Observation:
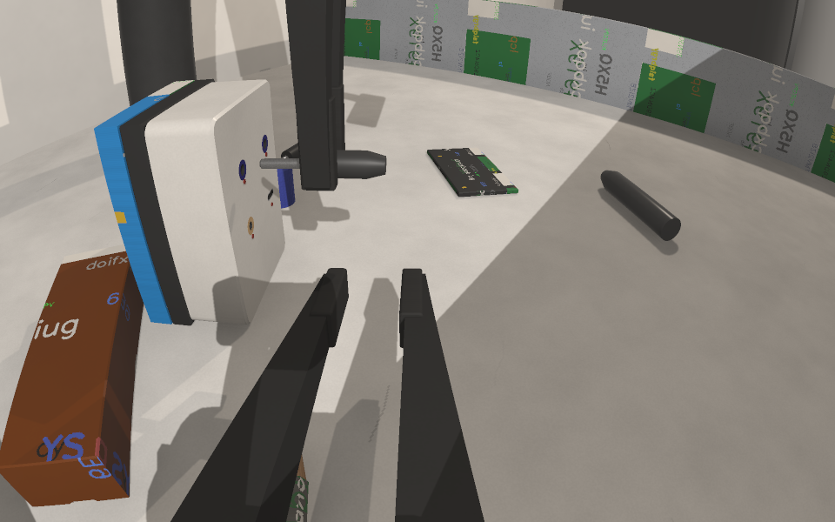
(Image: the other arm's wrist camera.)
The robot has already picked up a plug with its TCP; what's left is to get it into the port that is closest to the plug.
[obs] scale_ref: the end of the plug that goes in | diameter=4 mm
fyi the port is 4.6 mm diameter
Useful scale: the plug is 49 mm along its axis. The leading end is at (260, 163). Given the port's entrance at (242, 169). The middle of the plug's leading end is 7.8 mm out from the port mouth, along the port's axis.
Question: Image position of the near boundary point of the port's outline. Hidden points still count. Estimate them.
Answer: (240, 170)

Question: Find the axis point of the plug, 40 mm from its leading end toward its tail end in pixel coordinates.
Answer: (362, 164)

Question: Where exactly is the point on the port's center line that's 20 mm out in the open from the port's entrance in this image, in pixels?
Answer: (290, 170)

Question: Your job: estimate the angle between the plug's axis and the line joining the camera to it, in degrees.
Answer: 71°

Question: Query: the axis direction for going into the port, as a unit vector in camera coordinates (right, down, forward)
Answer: [-1.00, -0.05, 0.00]

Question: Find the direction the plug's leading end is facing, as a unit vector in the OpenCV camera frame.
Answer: [-1.00, -0.04, 0.00]

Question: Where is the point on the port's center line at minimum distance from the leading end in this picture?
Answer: (261, 169)

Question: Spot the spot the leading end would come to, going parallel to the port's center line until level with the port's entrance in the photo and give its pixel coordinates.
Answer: (242, 163)

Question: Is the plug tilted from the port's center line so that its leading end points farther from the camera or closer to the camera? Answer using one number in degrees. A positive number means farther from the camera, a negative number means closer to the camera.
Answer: 0

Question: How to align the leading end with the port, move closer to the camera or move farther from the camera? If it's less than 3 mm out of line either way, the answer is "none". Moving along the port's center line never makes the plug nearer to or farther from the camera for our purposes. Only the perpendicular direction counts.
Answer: none
